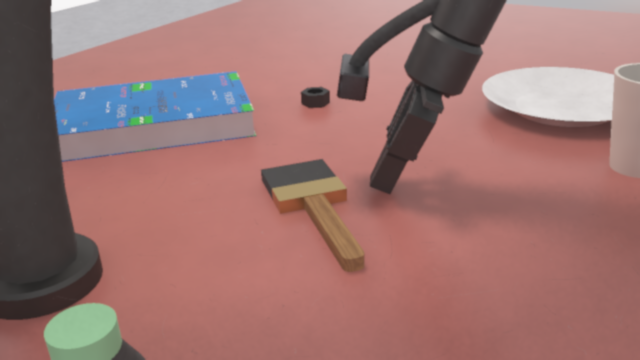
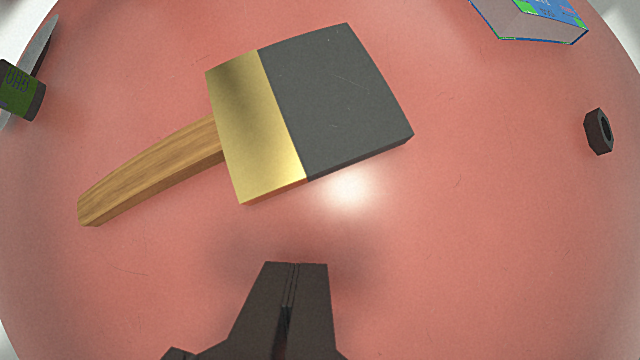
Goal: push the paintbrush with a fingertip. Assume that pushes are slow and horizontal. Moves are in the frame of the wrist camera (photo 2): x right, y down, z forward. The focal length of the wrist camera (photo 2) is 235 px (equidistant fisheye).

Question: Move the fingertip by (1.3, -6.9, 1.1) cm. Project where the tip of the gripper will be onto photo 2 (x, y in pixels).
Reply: (330, 107)

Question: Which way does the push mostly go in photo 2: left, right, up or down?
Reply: up

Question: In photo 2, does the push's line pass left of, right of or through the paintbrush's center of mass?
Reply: Right of it

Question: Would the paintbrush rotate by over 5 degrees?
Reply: Yes

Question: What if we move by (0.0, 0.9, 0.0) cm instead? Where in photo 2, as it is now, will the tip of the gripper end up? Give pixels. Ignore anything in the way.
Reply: (297, 303)
